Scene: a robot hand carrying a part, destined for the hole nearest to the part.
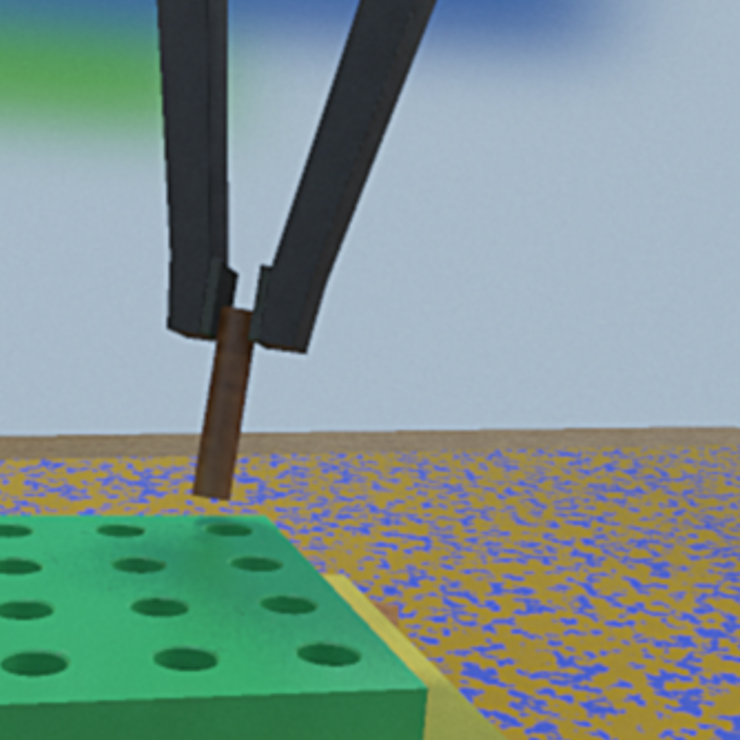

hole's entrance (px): [228, 529]
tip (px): [210, 498]
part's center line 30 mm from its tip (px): [233, 353]
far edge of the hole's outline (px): [228, 522]
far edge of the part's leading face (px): [210, 497]
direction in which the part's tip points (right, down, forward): [-0.16, 0.99, -0.07]
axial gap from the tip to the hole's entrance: 5 mm
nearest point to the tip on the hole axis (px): [229, 506]
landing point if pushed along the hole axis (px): [209, 520]
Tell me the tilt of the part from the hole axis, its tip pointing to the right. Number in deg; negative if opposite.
-5
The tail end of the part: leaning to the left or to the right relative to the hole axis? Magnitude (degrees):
right, 5°
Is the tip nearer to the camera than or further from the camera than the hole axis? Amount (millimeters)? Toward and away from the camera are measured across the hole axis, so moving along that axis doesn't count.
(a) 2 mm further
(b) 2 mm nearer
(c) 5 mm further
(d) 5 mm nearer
c
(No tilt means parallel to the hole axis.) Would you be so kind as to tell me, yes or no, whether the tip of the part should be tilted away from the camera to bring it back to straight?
Yes
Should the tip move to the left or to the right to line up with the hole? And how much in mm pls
right, 4 mm
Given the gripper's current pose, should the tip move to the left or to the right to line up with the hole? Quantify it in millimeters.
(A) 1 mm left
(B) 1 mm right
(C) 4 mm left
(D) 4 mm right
D
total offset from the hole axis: 7 mm
